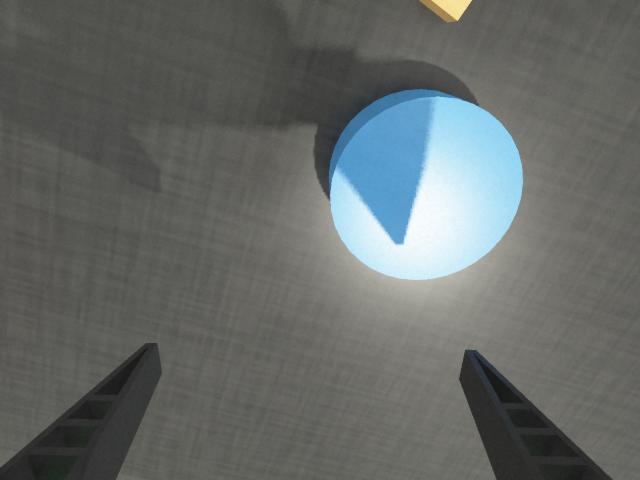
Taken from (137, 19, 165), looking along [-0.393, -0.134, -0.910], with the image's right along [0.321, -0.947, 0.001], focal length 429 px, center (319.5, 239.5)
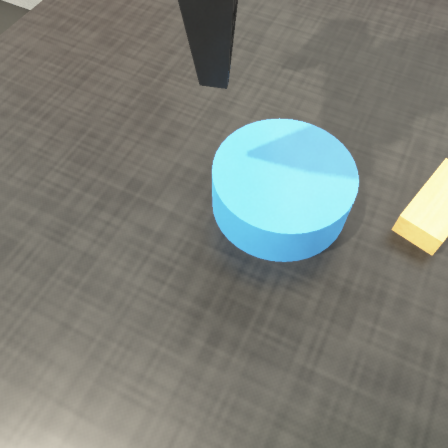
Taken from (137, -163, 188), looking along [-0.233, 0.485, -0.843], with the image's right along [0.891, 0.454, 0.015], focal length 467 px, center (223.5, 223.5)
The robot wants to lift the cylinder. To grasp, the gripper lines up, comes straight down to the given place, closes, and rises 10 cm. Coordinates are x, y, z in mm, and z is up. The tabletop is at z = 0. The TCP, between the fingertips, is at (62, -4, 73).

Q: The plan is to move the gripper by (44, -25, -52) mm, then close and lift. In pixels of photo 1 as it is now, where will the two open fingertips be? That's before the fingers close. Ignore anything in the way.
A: (304, 181) and (537, 187)

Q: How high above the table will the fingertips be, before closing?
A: 20 mm

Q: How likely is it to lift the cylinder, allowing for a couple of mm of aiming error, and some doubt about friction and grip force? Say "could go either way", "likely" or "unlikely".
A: likely
